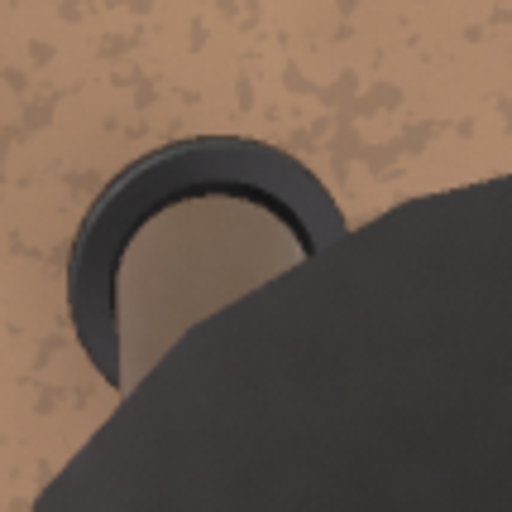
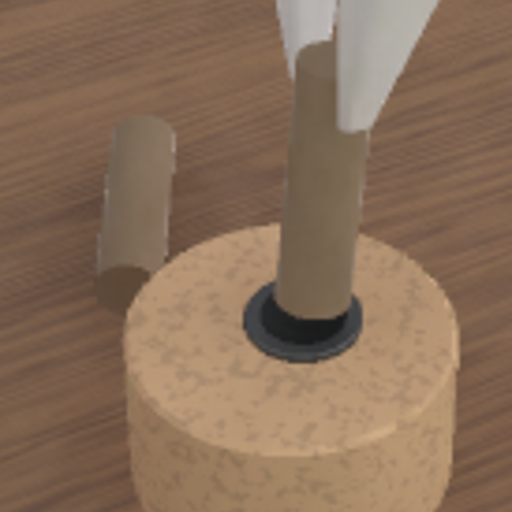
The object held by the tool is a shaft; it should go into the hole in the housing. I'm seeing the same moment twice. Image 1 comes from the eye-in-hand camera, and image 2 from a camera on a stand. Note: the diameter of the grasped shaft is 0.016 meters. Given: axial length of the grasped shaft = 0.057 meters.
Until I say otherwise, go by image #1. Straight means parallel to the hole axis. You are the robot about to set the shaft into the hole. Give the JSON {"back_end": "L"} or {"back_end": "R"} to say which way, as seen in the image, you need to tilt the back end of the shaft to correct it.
{"back_end": "R"}

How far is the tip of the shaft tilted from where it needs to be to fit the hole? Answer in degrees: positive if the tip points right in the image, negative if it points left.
+8.6°

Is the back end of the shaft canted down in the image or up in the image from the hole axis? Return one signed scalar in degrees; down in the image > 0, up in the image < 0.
3.1

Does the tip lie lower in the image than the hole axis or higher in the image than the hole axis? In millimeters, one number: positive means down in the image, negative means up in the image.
-1.6

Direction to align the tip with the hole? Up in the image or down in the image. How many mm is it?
Down, 1.6 mm
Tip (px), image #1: (213, 287)
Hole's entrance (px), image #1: (214, 285)
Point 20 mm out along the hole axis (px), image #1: (270, 368)
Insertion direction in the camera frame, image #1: [-0.15, -0.35, 0.93]
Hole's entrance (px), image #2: (303, 314)
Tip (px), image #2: (312, 297)
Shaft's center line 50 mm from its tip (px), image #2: (333, 91)
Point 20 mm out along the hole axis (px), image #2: (303, 243)
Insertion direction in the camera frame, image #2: [-0.03, 0.79, 0.61]
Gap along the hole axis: 5.2 mm
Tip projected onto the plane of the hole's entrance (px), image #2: (312, 315)
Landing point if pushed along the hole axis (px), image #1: (200, 268)
